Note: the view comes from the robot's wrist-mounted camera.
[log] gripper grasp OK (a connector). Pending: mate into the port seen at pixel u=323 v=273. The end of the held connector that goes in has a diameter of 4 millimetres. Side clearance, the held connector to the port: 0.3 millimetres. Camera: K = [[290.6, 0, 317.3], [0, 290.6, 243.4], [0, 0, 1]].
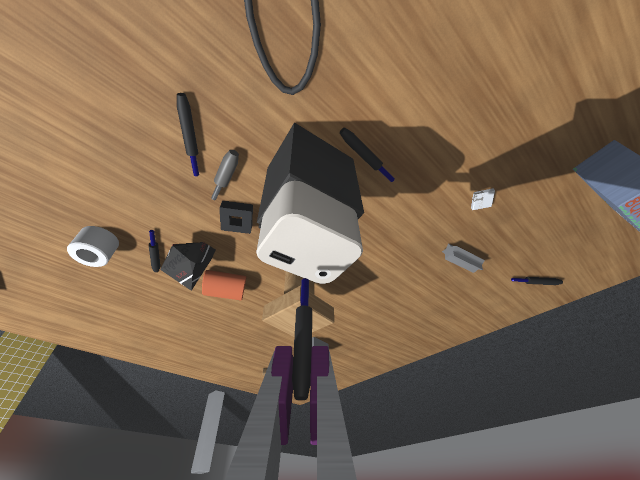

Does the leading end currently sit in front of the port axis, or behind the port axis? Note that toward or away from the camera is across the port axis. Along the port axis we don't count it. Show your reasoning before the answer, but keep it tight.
Leading end at [305, 279], port at [323, 273]
Gap along the axis ≈ 8.0 mm
Pushed straight in, it lands at [305, 267]
Its miss has a component of 6.3 px toward the viewer
Scale that way ≈ 1.16 px/mm
Offset = 6.3 / 1.16 = 5.4 mm
Final answer: In front
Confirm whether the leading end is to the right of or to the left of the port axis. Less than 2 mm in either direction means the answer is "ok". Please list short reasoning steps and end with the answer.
Leading end at [305, 279], port at [323, 273]
Gap along the axis ≈ 8.0 mm
Pushed straight in, it lands at [305, 267]
Its miss has a component of 17.5 px to the left
Scale that way ≈ 1.82 px/mm
Offset = 17.5 / 1.82 = 9.6 mm
Final answer: Left
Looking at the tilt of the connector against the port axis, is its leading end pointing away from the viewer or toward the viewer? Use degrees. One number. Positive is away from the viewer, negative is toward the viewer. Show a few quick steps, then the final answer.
If it were straight, the connector would be seen about 52° from end-on
It's seen about 53° from end-on
Its back end leans 53 - 52 = 1° away from the viewer, so its leading end points toward the viewer
Final answer: -1
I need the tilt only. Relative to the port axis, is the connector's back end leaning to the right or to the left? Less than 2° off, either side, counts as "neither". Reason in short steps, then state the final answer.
Leading end at [305, 279]
50 mm back along its center line: [301, 379]
If it were straight, that would be at [303, 379]
The difference has a component of 2.1 px to the left
At about 2.49 px/mm, that's 2.1 / 2.49 = 0.8 mm
Its back end leans asin(0.8 / 50) = 1° that way, so its leading end points to the right
Final answer: neither
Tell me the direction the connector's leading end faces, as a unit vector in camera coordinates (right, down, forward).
[0.00, -0.72, 0.69]
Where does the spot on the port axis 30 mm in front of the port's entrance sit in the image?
[324, 322]
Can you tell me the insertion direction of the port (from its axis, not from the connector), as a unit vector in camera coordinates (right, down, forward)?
[-0.02, -0.71, 0.70]
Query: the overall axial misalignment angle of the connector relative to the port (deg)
1
